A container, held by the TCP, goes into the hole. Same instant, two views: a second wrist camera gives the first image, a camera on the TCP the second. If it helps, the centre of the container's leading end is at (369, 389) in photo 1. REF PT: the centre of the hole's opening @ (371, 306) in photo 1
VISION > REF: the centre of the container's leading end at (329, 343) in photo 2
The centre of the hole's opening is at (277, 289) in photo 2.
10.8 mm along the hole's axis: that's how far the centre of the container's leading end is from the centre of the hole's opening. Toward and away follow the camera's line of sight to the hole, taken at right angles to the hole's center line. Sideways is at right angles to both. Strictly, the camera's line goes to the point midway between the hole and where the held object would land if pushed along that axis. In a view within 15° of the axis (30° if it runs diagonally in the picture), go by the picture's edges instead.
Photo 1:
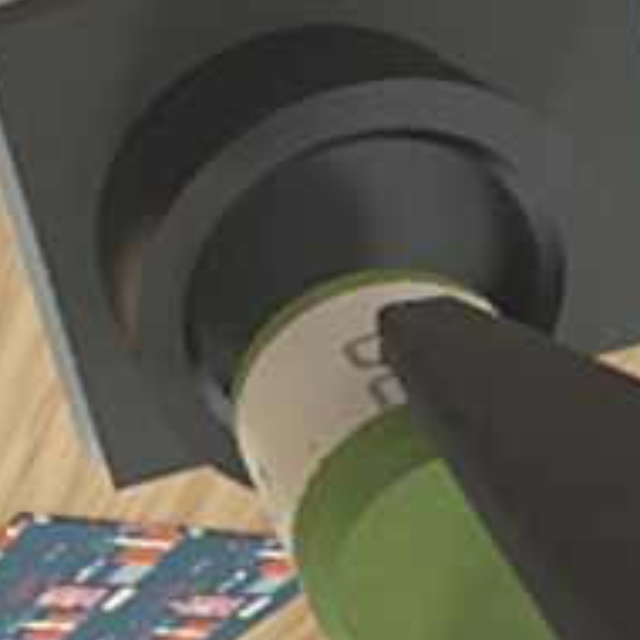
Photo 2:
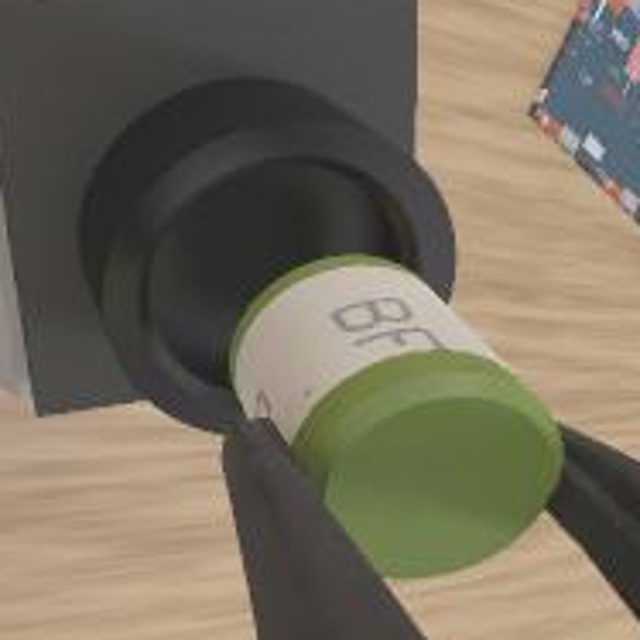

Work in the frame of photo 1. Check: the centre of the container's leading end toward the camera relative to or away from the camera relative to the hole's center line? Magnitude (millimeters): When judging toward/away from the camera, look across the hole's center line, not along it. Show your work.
Photo 1: leading end at (369, 389), hole at (371, 306)
Photo 2: leading end at (329, 343), hole at (277, 289)
Let g be the gap along the axis, d the offset away from photo 1's camera, and s the offset to the right in photo 1
s ≈ -5.8 mm
In photo 1 it looks 7.0 mm out along the axis: 0.5 g + 0.86 d + 0.03 s = 7.0
In photo 2 it looks 1.2 mm across the axis (right is positive): 0.99 d + 0.13 s = 1.2
Solving: g = 11.0 mm, d = 2.0 mm
=> Away, 2.0 mm
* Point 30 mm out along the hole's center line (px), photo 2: (349, 382)
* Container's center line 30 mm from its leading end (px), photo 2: (416, 462)
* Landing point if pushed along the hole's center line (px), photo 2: (305, 312)
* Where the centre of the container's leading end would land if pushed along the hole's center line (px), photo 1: (337, 348)
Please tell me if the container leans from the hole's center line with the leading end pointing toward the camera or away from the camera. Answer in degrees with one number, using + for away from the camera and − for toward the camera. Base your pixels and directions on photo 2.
-2
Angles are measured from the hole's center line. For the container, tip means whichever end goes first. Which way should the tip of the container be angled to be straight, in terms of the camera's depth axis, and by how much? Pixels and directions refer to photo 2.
Away from the camera, 2°
